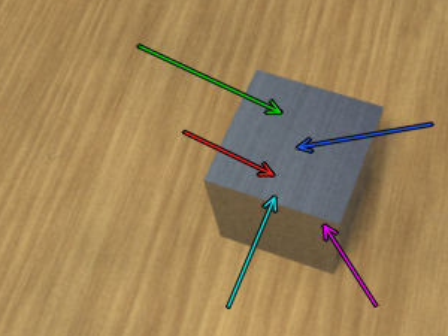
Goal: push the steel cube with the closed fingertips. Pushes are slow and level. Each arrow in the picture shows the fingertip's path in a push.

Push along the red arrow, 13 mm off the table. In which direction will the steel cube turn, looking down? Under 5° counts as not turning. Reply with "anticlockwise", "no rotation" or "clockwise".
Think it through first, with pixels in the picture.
The push goes from (184, 132) to (272, 174).
In the picture, it goes mostly right.
The center of mass is at (296, 175). Projected to the push's height, it's at (296, 184).
The push's line passes through the center of mass.
Pushing right, through the center of mass, slides it with almost no turn.
Answer: no rotation
